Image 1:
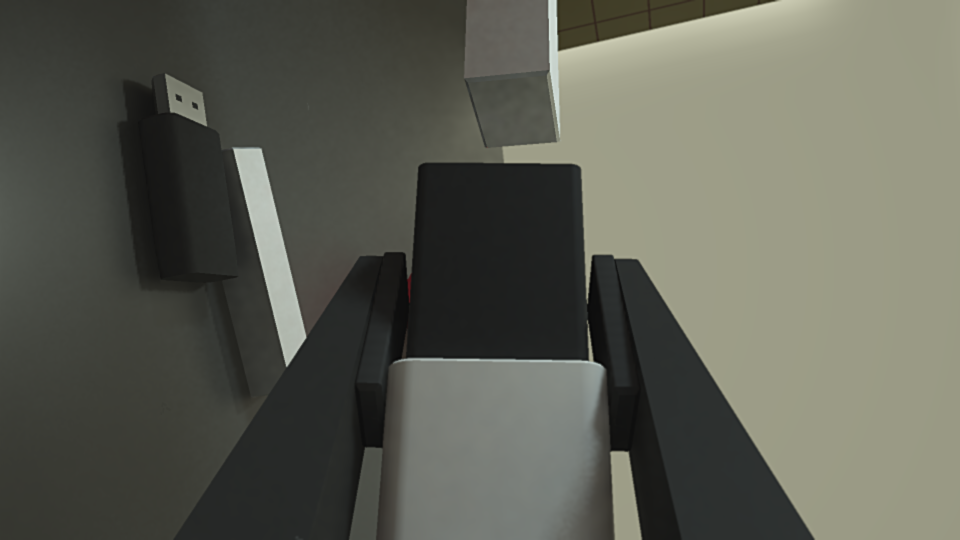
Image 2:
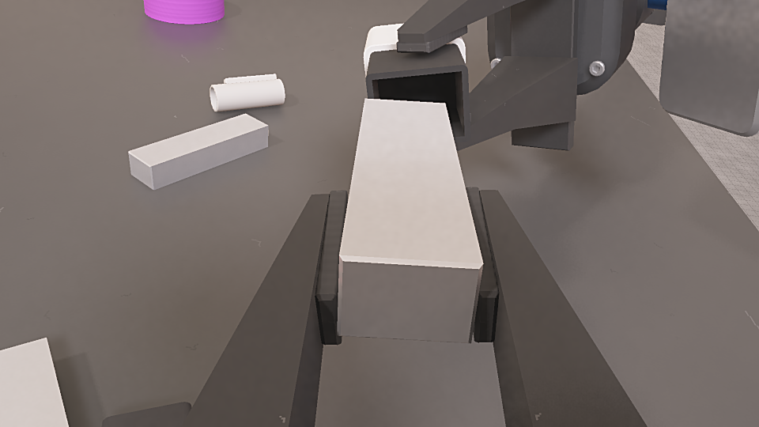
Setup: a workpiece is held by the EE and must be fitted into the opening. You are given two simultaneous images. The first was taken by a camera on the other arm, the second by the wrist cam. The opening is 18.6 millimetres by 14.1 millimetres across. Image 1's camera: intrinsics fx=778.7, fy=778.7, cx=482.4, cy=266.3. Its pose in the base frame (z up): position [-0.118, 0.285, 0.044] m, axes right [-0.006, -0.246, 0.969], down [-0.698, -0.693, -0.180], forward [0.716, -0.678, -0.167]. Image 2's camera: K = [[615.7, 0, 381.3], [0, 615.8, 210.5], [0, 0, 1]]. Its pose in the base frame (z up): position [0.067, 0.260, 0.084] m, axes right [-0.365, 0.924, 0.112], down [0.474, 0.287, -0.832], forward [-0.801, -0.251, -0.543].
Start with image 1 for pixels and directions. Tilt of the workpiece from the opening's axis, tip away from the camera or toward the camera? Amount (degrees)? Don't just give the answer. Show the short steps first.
Tip at (514,114)
10 mm back along its center line: (515,51)
If it were straight, that would be at (515,51)
The difference has a component of 0.0 px toward the camera
At about 5.15 px/mm, that's 0.0 / 5.15 = 0.0 mm
Its rear end leans asin(0.0 / 10) = 0° that way
So: 0°
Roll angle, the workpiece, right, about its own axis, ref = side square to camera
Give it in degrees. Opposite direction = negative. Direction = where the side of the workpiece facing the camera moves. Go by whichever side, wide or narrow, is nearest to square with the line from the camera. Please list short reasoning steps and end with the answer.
Across its tip, its midline runs from (478,117) to (552,110)
Square to the camera, that would run from (477,114) to (552,114)
So it's rolled about 8° left
So: -8
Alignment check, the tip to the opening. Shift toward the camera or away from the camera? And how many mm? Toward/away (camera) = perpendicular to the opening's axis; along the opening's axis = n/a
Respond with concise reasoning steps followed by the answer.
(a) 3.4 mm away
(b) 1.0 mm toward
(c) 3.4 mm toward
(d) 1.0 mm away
Image 1: tip at (514,114), opening at (499,214)
Image 2: tip at (403,126), opening at (419,108)
Let g be the gap along the axis, d the offset away from image 1's camera, and s the offset to the right in image 1
s ≈ 1.8 mm
In image 1 it looks 12.6 mm out along the axis: 0.87 g - 0.49 d + 0.01 s = 12.6
In image 2 it looks -3.3 mm across the axis (right is positive): -1.0 d + 0.04 s = -3.3
Solving: g = 16.4 mm, d = 3.4 mm
So: c
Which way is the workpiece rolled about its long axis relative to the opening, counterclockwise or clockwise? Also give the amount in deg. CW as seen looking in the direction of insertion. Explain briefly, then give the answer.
Across its tip, its midline runs from (478,117) to (552,110)
Matched to the opening, that would run from (477,113) to (552,114)
So it's rolled about 9° clockwise
So: clockwise, 9°
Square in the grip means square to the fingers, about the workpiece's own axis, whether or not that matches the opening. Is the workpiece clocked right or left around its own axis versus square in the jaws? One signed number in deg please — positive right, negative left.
-5
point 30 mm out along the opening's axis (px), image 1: (501,11)
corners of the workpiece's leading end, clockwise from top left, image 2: (367,100), (442,104), (437,152), (365,148)
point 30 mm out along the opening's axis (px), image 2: (424,162)
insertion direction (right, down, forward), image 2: [0.02, -0.45, 0.89]
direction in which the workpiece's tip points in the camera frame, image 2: [0.02, -0.45, 0.89]
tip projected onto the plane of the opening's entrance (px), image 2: (402,101)
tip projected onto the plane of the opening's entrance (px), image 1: (514,228)
